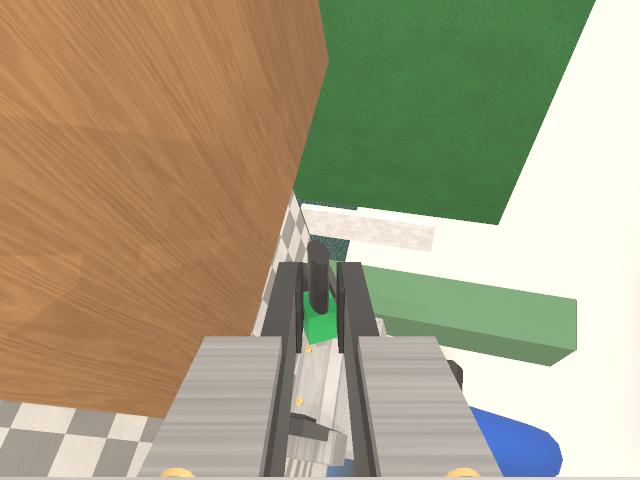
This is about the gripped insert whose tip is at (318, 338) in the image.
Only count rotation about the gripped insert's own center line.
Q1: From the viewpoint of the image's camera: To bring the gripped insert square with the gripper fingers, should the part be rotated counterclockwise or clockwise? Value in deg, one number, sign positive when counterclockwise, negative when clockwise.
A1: -17.9
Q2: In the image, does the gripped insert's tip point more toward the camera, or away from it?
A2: away
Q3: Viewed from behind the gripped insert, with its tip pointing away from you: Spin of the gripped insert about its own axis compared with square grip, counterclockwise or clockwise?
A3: counterclockwise
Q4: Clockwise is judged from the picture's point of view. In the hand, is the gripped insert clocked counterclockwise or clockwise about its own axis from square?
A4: counterclockwise
